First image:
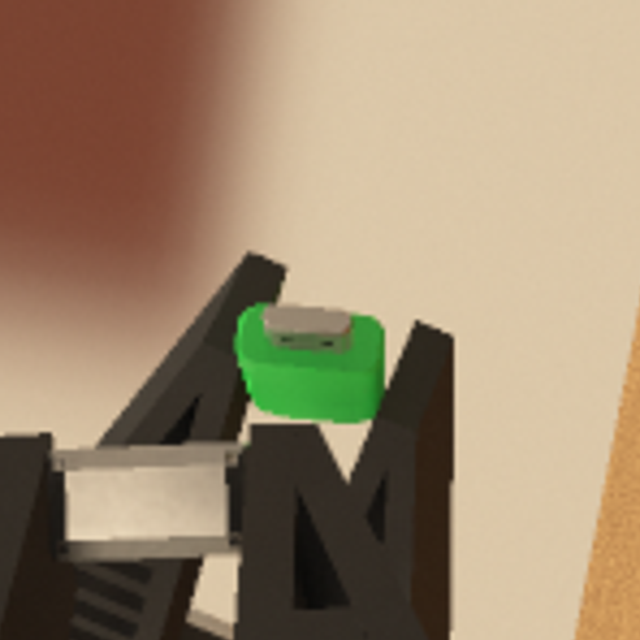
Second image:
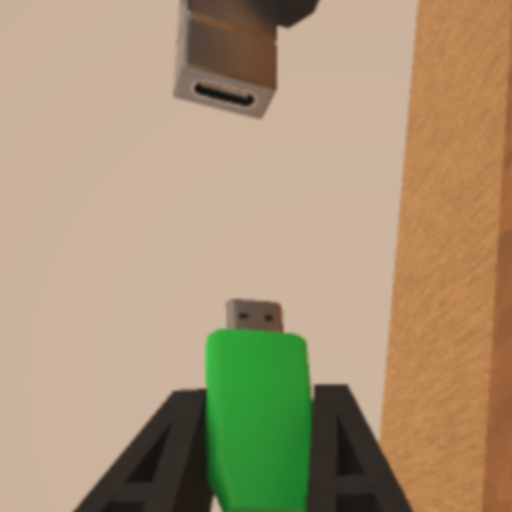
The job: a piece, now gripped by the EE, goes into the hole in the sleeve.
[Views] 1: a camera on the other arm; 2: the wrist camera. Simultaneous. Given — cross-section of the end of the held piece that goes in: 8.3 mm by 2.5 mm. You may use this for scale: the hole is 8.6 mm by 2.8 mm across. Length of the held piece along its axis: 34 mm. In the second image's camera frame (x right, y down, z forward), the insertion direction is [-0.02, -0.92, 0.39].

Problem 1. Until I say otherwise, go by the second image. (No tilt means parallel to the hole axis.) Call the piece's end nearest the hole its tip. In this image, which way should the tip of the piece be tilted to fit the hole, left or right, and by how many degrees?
Right, 3 degrees
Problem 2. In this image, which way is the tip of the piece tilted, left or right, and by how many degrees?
Left, 3 degrees
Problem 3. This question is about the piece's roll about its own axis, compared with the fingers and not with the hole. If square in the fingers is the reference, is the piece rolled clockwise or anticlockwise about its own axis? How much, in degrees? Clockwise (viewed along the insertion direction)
17° clockwise
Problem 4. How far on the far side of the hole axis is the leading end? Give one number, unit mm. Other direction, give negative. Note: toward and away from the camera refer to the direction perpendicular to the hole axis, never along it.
16.8
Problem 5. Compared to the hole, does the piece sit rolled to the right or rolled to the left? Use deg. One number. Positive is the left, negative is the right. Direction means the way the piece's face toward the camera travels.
8
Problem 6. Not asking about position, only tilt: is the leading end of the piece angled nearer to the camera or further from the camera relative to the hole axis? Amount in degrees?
11° further
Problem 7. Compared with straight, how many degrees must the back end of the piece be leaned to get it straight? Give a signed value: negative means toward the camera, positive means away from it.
+11°
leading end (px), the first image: (307, 319)
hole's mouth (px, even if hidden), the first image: (185, 492)
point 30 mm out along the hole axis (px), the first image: (218, 484)
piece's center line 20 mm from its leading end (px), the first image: (315, 372)
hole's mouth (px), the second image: (224, 94)
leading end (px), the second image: (253, 304)
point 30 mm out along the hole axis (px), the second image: (217, 284)
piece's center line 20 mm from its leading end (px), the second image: (260, 421)
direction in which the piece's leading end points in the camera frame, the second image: [-0.10, -0.83, 0.55]
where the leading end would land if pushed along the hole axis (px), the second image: (256, 170)
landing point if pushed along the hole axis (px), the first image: (296, 296)
